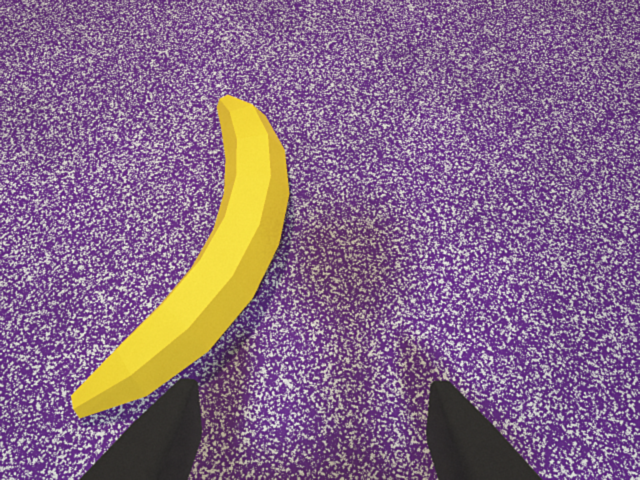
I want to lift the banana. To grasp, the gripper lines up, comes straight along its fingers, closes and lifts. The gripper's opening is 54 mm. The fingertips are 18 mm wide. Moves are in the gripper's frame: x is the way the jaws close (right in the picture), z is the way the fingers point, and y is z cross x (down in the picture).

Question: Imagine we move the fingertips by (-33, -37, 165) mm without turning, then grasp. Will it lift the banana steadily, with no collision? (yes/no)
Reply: yes

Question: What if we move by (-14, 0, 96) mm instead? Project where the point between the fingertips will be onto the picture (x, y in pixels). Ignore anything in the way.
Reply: (283, 258)

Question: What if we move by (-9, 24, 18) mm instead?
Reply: (283, 435)

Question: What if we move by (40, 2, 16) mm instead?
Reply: (462, 377)
